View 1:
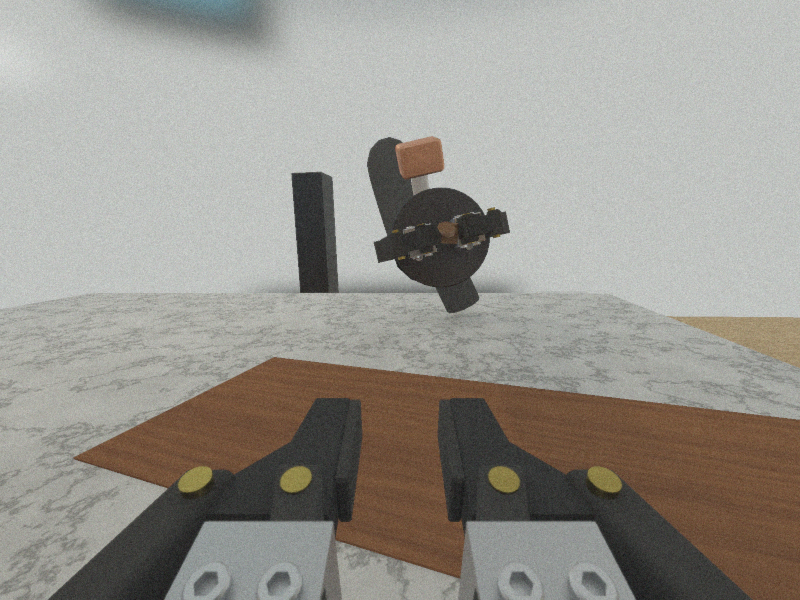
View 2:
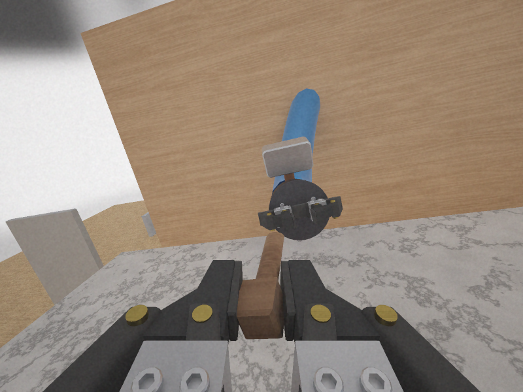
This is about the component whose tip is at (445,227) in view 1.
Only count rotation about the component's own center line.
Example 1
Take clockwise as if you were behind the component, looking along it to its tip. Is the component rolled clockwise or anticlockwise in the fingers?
Anticlockwise

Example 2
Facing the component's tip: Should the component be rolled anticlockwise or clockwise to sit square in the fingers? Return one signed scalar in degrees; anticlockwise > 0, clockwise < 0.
16

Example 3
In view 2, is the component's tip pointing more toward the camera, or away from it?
Away

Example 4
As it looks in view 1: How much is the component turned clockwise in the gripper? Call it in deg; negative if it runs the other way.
16

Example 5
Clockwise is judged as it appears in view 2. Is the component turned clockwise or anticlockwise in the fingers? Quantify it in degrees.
16° anticlockwise

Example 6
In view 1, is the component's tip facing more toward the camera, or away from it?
Toward
